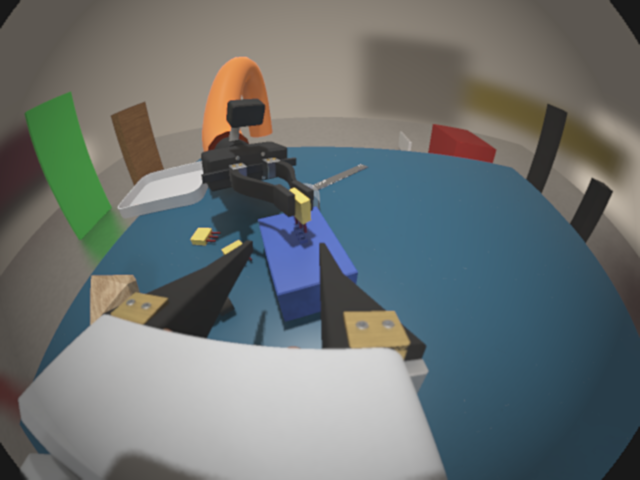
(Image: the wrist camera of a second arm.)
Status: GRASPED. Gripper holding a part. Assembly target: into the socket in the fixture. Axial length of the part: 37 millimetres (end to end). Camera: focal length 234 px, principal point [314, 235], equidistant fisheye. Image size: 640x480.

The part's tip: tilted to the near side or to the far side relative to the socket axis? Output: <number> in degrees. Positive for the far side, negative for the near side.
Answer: 2

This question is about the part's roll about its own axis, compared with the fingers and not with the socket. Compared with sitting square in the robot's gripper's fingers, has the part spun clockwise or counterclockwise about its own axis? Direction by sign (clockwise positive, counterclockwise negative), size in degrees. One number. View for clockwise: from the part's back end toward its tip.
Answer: 0

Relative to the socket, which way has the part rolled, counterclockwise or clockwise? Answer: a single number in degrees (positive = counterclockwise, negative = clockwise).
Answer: 16

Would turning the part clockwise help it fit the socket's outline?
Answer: Yes.

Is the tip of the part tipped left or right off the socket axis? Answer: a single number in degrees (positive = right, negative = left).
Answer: 1

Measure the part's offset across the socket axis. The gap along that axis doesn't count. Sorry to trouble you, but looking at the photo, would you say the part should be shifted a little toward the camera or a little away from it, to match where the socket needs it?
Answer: toward

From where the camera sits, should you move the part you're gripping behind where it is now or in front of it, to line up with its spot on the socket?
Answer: In front

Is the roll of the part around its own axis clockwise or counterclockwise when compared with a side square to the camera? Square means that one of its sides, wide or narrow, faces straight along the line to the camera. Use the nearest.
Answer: Counterclockwise

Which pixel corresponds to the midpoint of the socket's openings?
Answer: [300, 232]

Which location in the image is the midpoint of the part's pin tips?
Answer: [300, 227]

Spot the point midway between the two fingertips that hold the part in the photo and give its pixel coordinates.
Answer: [301, 203]

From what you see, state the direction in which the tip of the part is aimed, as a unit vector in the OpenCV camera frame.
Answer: [0.04, 0.73, 0.68]

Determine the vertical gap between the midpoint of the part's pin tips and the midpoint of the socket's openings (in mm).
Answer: 3.7 mm

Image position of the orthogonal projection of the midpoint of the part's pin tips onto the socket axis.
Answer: [300, 229]

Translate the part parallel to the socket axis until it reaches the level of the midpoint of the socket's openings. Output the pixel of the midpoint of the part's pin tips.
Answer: [301, 230]
